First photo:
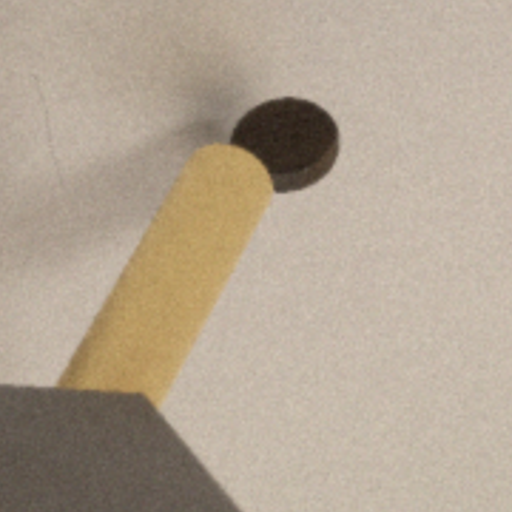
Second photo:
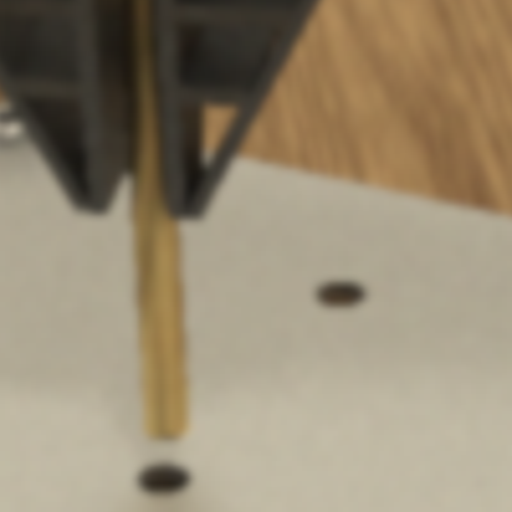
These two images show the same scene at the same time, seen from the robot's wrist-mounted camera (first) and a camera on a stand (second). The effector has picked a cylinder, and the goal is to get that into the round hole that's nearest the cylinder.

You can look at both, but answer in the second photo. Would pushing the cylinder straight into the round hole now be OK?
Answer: No. Tilt the cylinder's back end 2.3 deg to the right and 19.7 deg nearer to the camera, pivoting on its tip. Shift the cylinder 0.5 mm to the left and 2.7 mm nearer to the camera. Then slide it straight in.
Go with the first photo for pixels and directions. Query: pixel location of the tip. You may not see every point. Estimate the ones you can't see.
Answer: (231, 176)
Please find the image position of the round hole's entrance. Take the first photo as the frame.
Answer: (284, 145)
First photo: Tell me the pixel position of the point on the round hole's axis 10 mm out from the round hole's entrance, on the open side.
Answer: (291, 252)
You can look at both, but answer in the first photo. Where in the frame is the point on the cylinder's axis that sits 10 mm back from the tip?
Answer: (164, 296)
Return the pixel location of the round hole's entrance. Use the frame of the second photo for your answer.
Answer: (163, 478)
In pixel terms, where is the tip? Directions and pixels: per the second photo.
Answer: (167, 437)
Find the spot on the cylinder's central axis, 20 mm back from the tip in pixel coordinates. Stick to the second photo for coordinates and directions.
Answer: (156, 238)
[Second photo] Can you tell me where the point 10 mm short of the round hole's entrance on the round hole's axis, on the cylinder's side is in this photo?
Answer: (161, 393)
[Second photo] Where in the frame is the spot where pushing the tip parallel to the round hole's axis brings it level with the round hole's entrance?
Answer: (168, 464)
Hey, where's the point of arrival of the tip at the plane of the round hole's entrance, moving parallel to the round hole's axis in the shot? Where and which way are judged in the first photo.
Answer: (230, 144)
